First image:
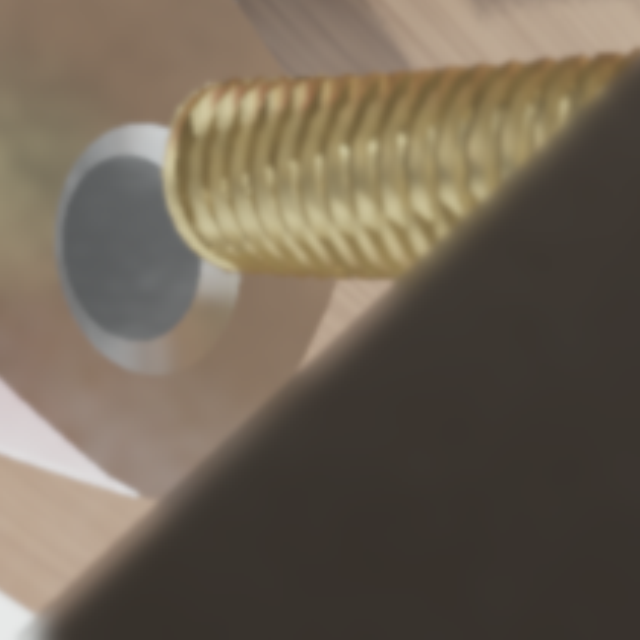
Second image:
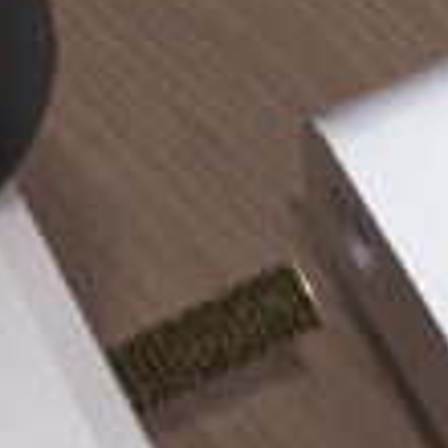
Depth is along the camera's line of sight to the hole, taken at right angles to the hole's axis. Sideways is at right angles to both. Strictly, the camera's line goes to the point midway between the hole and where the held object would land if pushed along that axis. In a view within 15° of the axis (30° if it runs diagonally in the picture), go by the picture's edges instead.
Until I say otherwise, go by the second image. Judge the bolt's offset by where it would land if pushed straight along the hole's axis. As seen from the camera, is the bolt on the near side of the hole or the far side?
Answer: far

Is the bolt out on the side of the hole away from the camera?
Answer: Yes

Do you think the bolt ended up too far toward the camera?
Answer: No

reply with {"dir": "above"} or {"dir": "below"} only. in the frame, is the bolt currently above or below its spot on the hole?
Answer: {"dir": "below"}

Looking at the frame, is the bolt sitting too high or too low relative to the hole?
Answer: Too low
